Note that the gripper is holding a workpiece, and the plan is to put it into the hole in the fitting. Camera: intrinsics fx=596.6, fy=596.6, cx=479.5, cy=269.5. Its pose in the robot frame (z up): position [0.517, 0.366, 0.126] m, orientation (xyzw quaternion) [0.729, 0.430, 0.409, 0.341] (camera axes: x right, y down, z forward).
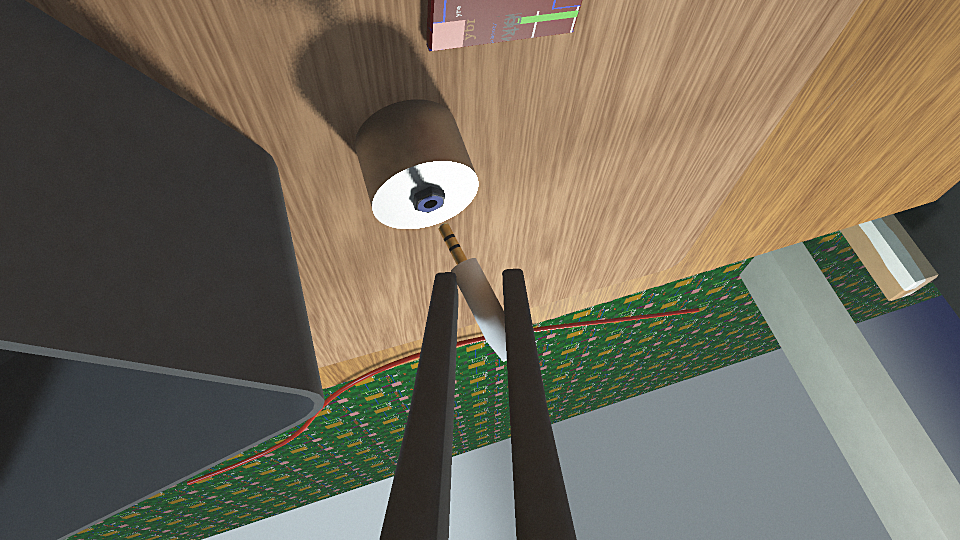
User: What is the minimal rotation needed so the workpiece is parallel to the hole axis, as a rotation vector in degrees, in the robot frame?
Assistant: [6, -14, 0]
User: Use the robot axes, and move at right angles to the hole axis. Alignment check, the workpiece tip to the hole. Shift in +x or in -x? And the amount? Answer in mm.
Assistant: -x, 3.9 mm
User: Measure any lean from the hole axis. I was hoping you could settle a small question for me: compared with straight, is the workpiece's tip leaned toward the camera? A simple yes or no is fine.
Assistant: Yes
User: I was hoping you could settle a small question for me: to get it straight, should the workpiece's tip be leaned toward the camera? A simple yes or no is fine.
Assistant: No
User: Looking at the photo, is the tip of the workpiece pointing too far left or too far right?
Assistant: It's pointing too far left.
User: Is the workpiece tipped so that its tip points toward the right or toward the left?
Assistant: Its tip points toward the left.
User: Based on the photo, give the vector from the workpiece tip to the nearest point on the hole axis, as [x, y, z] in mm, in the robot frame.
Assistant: [-3.9, -0.7, 0.0]
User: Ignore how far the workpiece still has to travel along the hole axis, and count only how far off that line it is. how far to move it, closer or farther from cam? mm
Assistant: closer, 3.6 mm
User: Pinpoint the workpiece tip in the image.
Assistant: (442, 225)
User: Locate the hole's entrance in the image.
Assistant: (430, 204)
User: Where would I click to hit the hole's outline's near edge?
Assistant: (429, 200)
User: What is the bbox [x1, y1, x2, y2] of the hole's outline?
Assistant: [423, 199, 437, 208]
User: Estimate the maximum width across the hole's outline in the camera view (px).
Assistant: 14 px
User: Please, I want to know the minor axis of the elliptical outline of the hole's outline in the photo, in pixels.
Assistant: 8 px
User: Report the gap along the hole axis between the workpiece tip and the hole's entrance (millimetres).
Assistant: 6.2 mm
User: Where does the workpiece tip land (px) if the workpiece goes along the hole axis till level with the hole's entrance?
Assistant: (437, 208)
